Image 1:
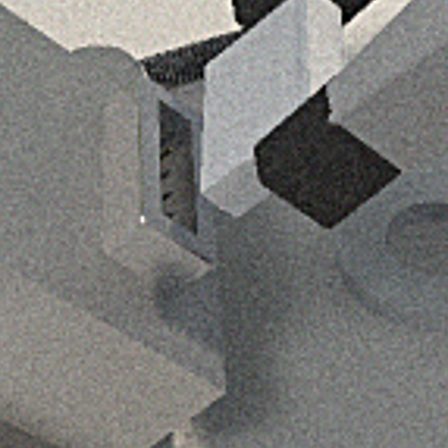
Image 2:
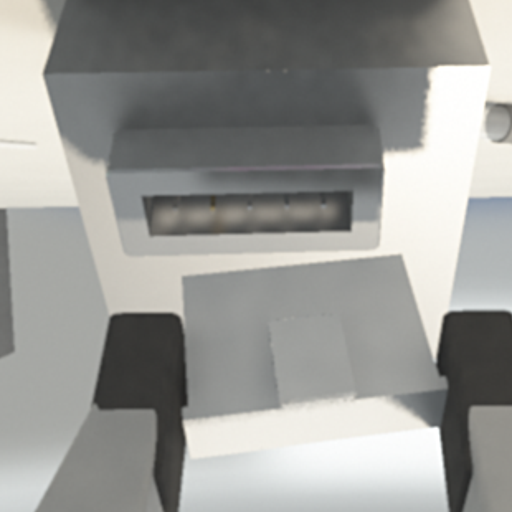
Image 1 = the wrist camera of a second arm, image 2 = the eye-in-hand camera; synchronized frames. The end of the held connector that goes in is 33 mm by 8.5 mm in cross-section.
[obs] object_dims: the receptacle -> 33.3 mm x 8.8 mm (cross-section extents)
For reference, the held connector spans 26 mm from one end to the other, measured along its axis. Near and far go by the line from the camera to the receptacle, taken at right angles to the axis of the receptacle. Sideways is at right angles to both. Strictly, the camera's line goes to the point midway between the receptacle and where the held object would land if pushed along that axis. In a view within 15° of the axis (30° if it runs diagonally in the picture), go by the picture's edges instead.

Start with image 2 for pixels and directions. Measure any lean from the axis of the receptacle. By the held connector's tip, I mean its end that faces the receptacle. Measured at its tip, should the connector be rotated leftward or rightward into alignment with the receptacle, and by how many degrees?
Rightward, 6.1°
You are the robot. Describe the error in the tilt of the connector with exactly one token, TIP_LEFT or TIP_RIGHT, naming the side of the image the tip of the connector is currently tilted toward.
TIP_LEFT
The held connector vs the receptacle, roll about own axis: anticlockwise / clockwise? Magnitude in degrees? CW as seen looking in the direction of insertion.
0.0 degrees
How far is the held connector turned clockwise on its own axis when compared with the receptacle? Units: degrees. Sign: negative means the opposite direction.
0.0
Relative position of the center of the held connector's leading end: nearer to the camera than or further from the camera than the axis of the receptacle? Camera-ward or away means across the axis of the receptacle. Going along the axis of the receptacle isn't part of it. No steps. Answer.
Further
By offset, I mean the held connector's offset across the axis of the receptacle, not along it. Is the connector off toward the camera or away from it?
away
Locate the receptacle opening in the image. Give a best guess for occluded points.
[249, 214]
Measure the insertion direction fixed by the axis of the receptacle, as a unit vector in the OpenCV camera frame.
[-0.05, -0.75, 0.66]
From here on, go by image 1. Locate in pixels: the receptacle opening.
[177, 164]
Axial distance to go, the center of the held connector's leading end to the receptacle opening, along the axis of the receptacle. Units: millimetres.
13 mm
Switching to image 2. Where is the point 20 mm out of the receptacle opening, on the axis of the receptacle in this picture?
[247, 306]
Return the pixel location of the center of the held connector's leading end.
[293, 282]
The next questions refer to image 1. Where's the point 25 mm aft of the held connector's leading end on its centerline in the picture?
[322, 62]
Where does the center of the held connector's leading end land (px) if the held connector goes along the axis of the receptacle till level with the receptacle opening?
[169, 182]
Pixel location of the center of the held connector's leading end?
[219, 139]
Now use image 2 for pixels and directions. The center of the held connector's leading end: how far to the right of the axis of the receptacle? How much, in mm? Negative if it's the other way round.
+7
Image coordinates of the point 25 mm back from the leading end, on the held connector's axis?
[317, 417]
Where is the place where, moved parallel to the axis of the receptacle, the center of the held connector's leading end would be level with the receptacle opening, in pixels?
[292, 223]
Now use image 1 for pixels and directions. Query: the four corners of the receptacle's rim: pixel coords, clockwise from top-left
[158, 98], [191, 121], [198, 236], [161, 213]
